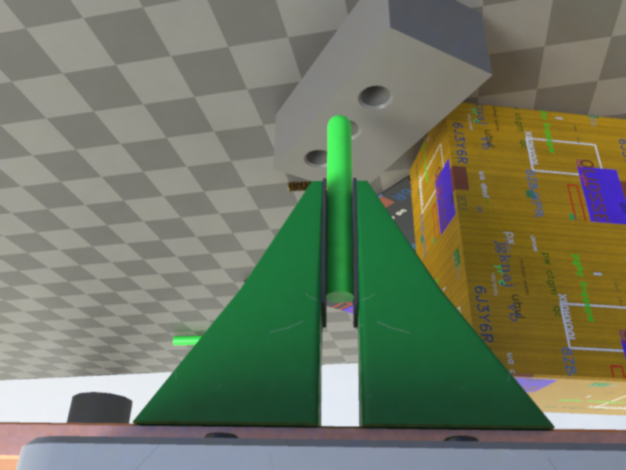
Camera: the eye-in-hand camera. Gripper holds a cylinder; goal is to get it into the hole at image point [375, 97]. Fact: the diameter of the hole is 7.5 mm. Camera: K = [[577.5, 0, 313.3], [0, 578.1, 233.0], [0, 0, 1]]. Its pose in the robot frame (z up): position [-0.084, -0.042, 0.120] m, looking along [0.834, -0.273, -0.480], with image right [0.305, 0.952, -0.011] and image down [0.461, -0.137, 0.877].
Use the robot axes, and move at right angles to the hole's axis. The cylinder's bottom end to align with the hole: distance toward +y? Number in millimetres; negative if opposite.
8

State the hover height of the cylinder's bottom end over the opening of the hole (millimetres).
7

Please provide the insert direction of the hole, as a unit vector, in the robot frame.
[0.00, 0.00, -1.00]

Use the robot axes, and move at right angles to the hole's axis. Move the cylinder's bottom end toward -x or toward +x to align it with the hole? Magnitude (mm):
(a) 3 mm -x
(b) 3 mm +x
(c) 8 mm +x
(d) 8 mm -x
b

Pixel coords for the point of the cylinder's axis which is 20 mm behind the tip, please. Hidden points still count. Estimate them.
(339, 185)

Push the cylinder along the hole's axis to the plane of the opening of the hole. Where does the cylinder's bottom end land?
(339, 95)

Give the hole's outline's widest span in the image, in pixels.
30

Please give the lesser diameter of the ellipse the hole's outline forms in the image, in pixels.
20

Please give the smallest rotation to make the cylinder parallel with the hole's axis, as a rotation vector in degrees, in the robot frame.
[0, 1, 0]

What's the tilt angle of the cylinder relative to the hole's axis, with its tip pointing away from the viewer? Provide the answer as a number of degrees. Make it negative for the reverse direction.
1

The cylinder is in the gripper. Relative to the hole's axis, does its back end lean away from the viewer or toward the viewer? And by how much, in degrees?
1° toward

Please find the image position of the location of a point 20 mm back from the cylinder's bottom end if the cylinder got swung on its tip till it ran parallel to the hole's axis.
(340, 187)

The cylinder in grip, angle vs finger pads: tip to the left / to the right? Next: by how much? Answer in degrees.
0°

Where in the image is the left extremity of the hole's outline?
(360, 98)

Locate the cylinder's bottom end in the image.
(339, 117)

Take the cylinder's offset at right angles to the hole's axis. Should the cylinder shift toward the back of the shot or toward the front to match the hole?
Toward the back
